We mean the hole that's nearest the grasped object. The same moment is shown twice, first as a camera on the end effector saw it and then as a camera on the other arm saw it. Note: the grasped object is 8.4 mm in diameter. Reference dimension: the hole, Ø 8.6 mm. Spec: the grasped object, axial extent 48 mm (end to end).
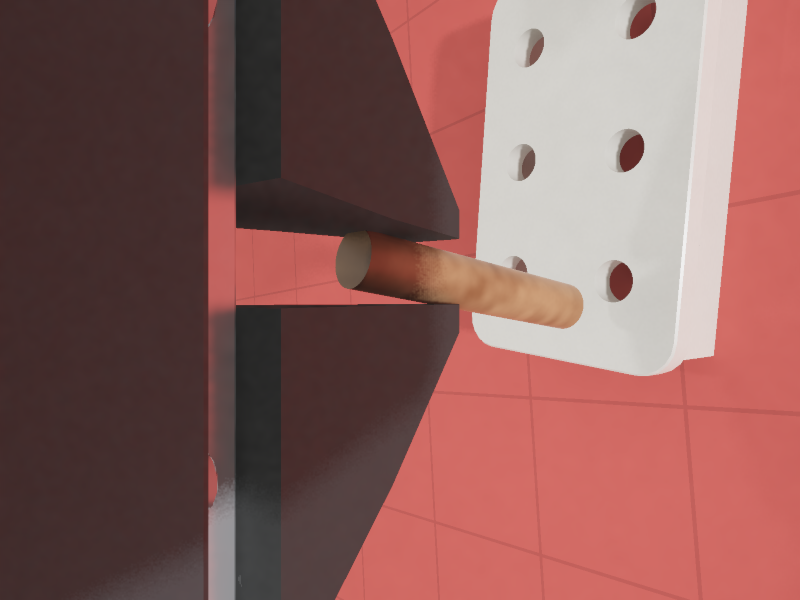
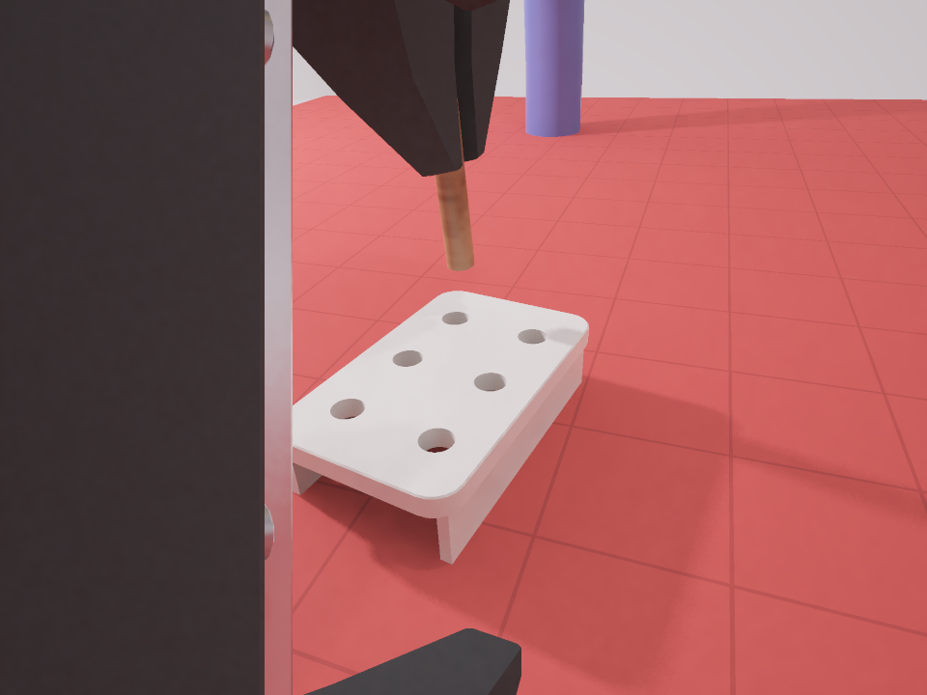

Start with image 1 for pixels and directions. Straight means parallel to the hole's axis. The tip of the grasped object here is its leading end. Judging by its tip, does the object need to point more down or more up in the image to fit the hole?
up
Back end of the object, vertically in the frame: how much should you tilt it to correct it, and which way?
8°, down
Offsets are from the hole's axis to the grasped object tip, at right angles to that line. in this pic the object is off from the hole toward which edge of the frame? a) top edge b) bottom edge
b
